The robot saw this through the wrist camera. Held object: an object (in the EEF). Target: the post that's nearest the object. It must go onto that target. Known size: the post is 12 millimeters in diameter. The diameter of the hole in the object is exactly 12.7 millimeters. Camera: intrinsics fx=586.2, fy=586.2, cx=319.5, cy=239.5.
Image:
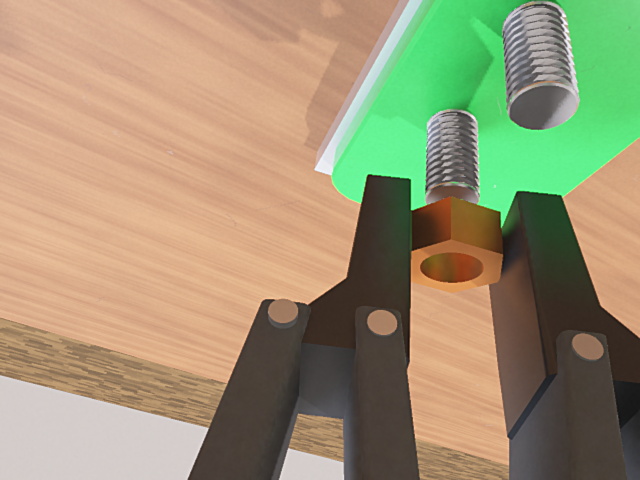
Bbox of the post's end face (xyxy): [424, 184, 479, 215]
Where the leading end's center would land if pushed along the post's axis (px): [451, 201]
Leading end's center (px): [451, 226]
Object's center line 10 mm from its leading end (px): [451, 267]
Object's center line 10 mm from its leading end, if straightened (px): [451, 267]
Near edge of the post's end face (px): [451, 184]

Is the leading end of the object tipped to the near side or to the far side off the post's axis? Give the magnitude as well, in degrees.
0 deg

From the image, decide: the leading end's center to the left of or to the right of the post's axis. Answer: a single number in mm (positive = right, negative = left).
0.0
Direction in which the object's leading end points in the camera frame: [0.12, -0.85, 0.51]

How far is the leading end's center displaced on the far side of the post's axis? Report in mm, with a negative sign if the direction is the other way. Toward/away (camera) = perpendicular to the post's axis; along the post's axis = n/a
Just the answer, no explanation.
0.3
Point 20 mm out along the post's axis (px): [451, 282]

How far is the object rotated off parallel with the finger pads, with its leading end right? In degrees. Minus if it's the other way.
0
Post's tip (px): [451, 200]
